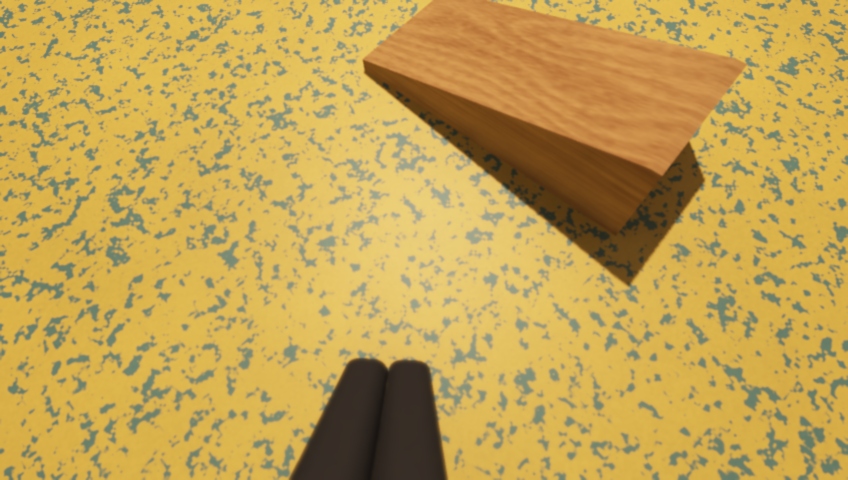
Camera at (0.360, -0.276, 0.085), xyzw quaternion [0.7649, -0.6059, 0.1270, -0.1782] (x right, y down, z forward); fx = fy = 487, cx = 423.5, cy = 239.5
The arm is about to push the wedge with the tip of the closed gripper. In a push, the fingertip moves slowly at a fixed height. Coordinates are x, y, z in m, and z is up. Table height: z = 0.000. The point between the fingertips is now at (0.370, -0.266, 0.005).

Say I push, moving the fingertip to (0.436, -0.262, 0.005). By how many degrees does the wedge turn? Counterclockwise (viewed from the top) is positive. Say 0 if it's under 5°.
-23
